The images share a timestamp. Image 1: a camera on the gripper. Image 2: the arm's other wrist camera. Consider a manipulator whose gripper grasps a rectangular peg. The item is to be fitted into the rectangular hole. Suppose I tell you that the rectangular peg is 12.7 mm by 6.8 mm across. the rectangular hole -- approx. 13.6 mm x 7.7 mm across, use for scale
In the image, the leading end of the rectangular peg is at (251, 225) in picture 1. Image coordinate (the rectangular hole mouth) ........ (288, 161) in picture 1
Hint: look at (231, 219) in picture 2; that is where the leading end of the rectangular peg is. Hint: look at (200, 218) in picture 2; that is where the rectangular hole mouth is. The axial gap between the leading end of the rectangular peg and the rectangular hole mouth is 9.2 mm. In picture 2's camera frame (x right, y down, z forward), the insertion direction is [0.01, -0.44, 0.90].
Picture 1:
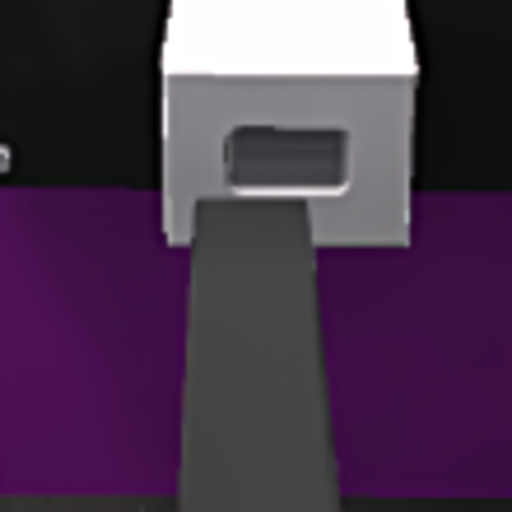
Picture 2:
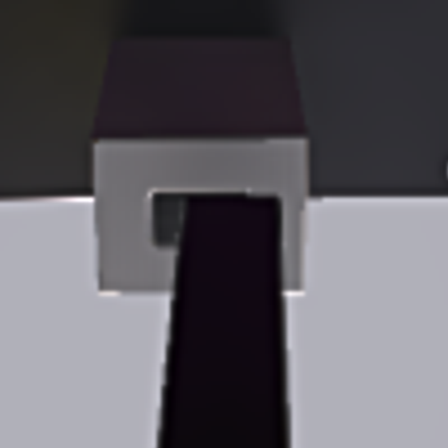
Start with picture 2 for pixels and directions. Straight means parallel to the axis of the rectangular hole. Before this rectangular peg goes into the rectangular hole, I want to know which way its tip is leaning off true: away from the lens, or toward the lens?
Toward the lens
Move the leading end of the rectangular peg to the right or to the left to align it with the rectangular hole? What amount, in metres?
left, 0.0041 m
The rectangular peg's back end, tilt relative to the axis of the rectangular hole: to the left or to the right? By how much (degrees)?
left, 2°
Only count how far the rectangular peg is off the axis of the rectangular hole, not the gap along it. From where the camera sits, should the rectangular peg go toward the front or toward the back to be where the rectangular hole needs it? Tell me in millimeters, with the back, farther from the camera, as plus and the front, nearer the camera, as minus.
+3.5 mm
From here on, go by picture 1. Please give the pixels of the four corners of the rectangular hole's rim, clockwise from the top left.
(228, 130), (348, 131), (346, 191), (229, 190)
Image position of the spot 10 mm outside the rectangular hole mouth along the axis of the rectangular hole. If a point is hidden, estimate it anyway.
(288, 200)
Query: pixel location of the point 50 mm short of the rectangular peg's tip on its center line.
(258, 490)
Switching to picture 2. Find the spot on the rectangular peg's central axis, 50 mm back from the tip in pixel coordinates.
(225, 423)
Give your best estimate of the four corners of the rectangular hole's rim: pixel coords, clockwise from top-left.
(148, 192), (250, 190), (250, 244), (150, 245)
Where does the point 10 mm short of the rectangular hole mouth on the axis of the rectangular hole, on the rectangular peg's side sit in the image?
(199, 246)
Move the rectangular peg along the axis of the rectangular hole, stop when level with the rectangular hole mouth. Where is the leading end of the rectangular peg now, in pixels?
(230, 193)
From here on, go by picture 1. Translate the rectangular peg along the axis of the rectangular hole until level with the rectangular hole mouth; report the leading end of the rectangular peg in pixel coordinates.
(252, 188)
